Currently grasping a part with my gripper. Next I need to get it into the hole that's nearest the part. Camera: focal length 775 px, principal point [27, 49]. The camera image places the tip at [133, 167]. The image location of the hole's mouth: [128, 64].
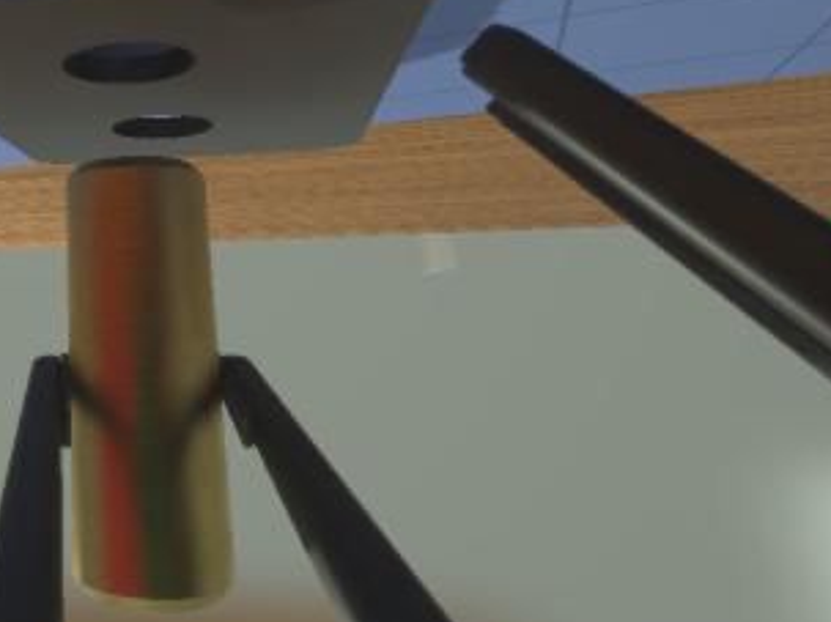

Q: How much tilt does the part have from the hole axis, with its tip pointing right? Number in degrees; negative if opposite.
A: 0
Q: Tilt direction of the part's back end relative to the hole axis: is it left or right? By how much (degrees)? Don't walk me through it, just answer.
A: 0°
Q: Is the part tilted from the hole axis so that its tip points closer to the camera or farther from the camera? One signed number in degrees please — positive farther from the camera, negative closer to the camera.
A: 0
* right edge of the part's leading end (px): [191, 165]
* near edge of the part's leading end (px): [133, 156]
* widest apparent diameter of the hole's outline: 134 px
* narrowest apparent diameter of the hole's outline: 42 px
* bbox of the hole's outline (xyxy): [62, 42, 196, 83]
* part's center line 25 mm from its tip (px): [141, 324]
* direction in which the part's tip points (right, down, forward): [0.00, -0.94, 0.33]
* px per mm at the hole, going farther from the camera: 1.8
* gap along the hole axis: 18 mm
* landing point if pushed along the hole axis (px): [128, 64]
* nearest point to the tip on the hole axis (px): [133, 167]
